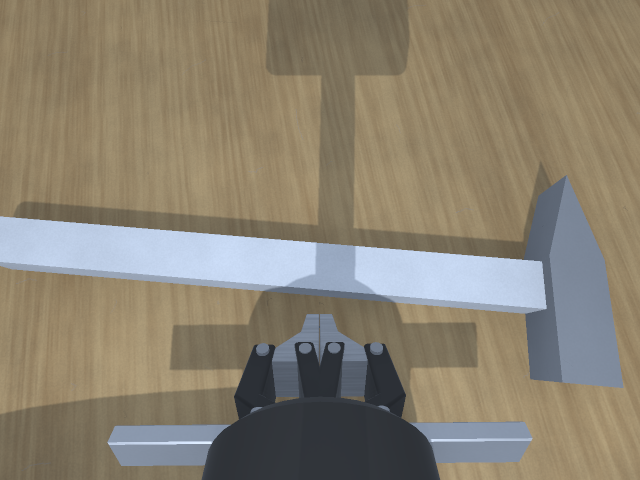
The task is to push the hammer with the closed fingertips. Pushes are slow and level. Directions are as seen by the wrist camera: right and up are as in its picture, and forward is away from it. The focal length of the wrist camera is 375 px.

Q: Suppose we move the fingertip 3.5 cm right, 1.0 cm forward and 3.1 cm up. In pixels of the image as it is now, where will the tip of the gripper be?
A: (399, 255)

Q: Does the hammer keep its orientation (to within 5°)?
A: No
